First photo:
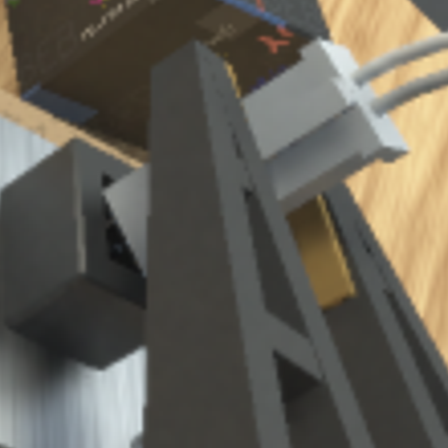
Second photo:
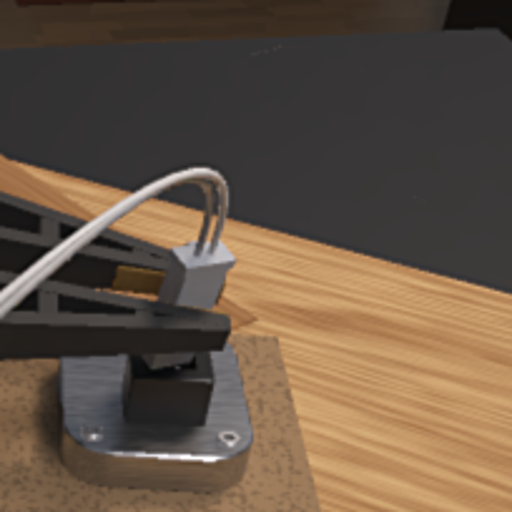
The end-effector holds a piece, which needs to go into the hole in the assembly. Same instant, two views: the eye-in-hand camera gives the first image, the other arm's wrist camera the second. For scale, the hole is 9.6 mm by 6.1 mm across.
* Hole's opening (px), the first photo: (129, 227)
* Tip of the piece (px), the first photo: (137, 238)
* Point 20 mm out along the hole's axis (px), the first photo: (290, 124)
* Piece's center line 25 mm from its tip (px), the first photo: (363, 95)
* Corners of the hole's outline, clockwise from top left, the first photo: (101, 172), (149, 197), (158, 284), (108, 258)
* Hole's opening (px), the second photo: (171, 360)
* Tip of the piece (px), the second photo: (163, 357)
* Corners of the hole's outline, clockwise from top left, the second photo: (145, 351), (194, 353), (197, 370), (147, 368)
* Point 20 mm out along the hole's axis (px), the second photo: (188, 270)
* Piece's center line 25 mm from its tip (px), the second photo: (203, 254)
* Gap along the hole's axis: 0.8 mm
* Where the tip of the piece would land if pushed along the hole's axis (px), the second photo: (163, 360)
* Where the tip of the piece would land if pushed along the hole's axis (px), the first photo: (131, 241)
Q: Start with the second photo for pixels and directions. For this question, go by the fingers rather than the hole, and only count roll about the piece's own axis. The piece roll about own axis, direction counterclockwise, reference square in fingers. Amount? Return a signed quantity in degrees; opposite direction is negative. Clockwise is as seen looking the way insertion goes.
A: 27
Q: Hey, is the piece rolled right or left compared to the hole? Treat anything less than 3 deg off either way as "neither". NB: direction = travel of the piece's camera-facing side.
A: Right
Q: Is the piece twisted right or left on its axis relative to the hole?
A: Right
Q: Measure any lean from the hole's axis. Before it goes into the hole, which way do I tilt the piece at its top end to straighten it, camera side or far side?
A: Far side
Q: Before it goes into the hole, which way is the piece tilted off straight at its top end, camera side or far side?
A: Camera side
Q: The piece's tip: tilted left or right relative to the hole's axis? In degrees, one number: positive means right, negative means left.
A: -8
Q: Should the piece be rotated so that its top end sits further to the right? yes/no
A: no
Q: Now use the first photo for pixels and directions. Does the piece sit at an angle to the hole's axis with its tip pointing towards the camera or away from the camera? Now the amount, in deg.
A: Towards, 11 deg
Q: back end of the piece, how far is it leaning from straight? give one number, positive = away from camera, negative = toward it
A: +11°
